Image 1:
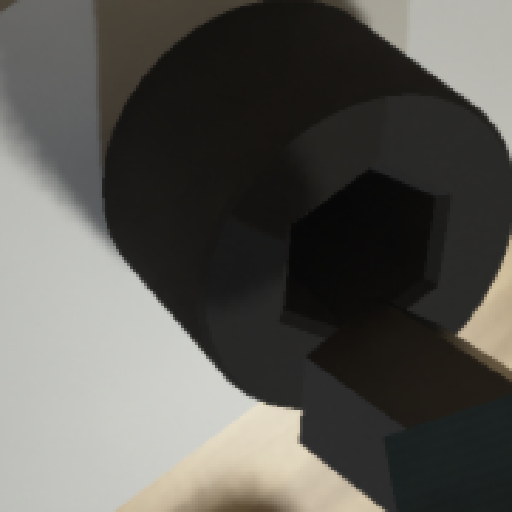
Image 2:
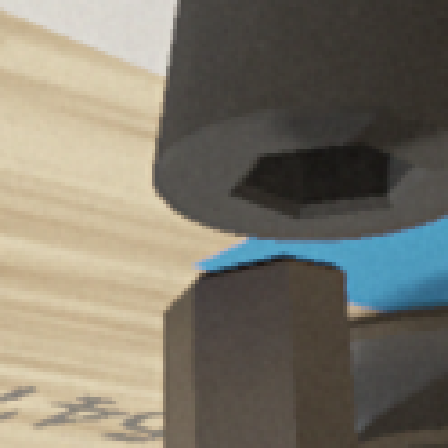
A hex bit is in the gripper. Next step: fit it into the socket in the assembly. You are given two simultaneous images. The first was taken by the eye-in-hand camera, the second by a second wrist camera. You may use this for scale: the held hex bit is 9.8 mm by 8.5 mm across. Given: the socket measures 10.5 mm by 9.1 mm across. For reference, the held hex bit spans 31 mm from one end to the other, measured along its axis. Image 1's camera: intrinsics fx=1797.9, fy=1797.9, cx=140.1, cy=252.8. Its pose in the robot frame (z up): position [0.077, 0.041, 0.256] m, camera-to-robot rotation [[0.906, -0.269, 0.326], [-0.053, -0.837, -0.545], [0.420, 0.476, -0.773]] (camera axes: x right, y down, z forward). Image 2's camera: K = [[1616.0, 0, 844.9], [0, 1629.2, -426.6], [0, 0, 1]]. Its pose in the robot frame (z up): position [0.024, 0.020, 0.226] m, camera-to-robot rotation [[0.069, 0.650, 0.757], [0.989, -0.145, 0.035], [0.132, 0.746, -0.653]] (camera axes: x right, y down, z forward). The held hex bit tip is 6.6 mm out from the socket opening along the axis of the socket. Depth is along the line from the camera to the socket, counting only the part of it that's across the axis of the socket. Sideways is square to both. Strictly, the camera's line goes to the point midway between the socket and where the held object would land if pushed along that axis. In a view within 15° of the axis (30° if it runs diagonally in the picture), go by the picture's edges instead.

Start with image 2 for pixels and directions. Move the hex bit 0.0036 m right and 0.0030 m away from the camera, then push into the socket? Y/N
No. Tilt the hex bit's back end 8 degrees left and 3 degrees towards the camera, pivoting on its leading end. Twist it 3 degrees counterclockwise, as seen from its back end. Then make that move, and guide it straight in.
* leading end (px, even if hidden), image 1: (363, 378)
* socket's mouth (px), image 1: (365, 257)
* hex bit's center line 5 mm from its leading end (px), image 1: (422, 420)
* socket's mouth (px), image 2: (329, 182)
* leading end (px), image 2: (255, 280)
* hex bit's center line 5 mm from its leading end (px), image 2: (258, 375)
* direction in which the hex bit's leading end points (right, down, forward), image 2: [-0.25, -0.78, 0.58]
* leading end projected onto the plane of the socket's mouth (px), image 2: (267, 163)
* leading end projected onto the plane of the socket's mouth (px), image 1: (300, 314)
